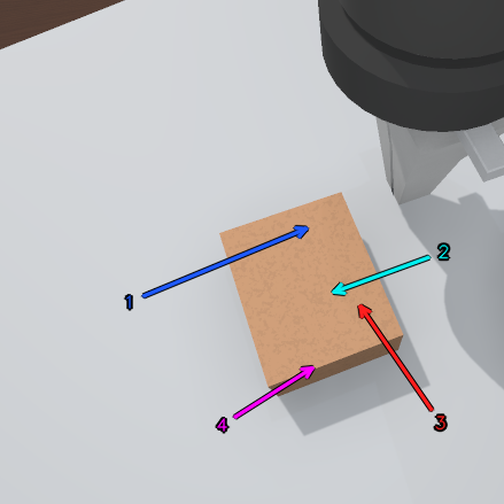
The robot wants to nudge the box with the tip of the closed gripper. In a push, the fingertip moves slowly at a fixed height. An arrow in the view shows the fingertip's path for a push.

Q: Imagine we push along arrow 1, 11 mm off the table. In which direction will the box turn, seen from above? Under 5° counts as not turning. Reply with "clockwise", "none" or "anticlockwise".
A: clockwise
